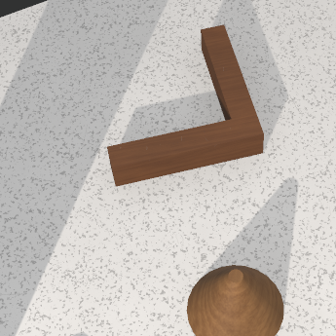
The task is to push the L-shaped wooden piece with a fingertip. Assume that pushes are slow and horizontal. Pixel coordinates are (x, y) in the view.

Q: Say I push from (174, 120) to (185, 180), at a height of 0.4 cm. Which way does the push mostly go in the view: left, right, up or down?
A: down

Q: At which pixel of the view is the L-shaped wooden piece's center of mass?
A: (205, 117)

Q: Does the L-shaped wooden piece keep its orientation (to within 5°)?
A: No.
